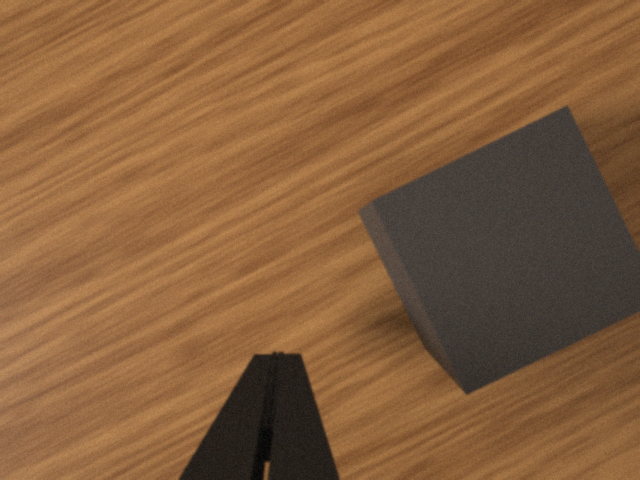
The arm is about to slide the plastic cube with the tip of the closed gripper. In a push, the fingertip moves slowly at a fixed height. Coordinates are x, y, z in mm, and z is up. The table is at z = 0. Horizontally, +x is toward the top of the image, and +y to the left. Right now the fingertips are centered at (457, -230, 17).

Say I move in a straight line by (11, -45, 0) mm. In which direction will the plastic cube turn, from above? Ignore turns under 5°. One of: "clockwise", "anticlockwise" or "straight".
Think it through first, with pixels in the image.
The push goes from (278, 367) to (462, 322).
In the image, it goes mostly right.
The center of mass is at (483, 247). Projected to the push's height, it's at (478, 247).
The push's line passes below the center of mass.
Pushing right, below the center of mass, turns it counterclockwise.
Answer: anticlockwise
